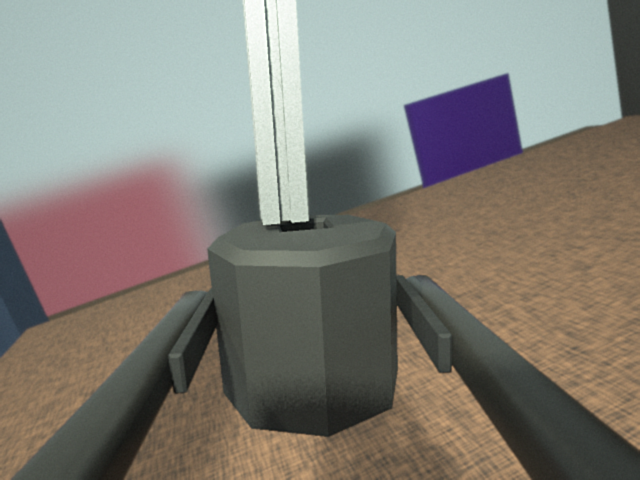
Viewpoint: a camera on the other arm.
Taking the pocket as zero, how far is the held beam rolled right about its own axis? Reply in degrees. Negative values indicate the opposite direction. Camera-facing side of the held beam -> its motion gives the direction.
1
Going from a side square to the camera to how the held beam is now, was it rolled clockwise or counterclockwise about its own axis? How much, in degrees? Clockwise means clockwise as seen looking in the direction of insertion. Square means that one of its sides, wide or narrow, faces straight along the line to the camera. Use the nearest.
counterclockwise, 5°
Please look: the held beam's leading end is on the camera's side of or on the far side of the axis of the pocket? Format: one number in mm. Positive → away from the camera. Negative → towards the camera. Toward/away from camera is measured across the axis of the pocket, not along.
-0.5
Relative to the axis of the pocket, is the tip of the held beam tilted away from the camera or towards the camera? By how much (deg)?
0°
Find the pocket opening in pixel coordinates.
x=304, y=224
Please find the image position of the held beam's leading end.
x=283, y=218
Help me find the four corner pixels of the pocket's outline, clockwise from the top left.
x=279, y=221, x=323, y=218, x=331, y=227, x=282, y=231
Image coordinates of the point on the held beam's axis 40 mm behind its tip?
x=270, y=31
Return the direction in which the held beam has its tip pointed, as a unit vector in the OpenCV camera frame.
[0.05, 0.97, 0.24]
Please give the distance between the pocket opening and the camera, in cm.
10.9 cm
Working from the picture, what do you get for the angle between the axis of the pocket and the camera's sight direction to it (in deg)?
78°
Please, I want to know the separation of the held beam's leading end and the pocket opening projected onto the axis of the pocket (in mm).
1.7 mm
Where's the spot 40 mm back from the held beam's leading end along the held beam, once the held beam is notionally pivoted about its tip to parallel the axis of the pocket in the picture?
x=270, y=31
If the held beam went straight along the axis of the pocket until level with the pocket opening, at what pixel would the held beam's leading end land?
x=284, y=226
